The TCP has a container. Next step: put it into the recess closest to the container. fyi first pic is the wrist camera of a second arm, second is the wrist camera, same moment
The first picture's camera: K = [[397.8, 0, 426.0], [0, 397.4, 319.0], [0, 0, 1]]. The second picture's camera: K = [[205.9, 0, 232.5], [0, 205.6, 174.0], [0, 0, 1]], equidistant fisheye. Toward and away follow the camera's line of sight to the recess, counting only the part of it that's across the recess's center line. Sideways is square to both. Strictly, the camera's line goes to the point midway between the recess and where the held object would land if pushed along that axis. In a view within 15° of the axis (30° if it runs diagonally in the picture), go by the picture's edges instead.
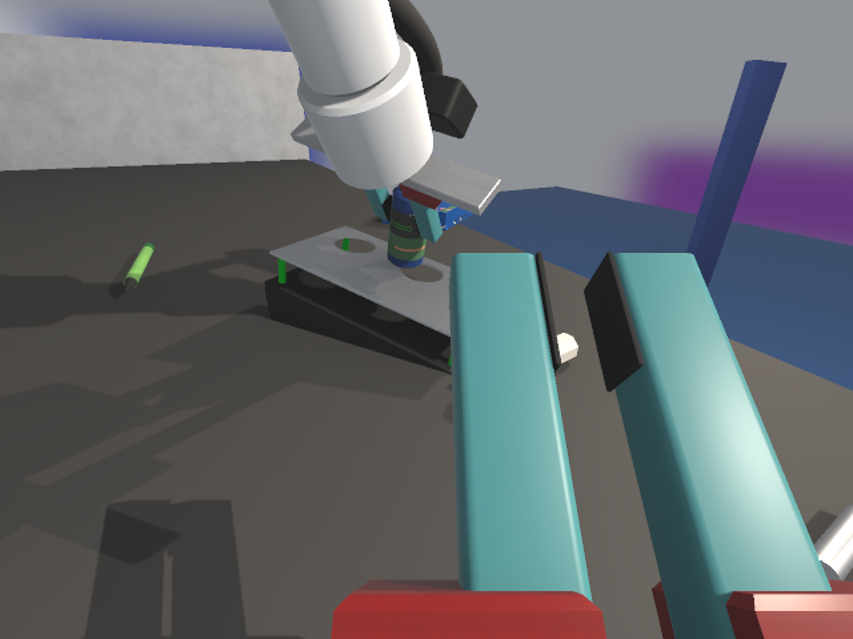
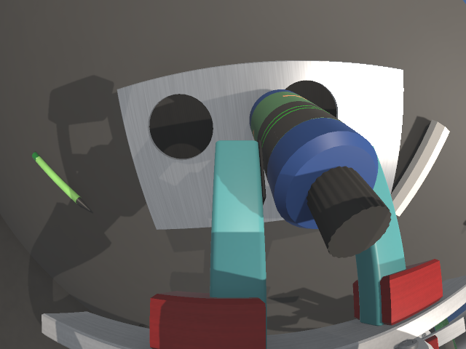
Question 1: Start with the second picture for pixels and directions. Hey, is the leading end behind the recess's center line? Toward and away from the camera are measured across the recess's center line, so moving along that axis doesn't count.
no

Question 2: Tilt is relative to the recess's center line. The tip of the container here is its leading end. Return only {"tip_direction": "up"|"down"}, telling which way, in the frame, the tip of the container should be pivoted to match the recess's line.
{"tip_direction": "down"}

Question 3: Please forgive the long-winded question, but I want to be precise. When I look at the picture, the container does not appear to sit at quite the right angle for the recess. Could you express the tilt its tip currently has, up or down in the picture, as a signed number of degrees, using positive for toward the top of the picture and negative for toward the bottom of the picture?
+6°

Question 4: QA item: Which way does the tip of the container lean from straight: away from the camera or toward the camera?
The tip leans 6° toward the camera.

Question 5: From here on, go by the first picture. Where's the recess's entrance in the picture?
(421, 271)

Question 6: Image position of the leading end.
(404, 259)

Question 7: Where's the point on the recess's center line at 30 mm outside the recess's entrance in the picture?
(429, 231)

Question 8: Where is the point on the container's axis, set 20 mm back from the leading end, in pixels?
(408, 234)

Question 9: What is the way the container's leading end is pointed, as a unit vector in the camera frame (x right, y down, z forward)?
[-0.14, 0.75, 0.65]

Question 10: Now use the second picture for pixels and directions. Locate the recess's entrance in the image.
(308, 114)

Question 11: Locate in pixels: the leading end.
(278, 118)

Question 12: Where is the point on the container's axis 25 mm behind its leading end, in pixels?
(297, 141)

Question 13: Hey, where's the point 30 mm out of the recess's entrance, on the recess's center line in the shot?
(338, 127)

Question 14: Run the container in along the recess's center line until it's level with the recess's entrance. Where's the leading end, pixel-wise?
(277, 117)

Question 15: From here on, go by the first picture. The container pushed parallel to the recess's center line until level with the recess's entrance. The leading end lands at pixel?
(404, 264)

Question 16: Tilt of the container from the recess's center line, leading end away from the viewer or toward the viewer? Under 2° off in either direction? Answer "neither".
away

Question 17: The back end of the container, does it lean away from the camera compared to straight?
No
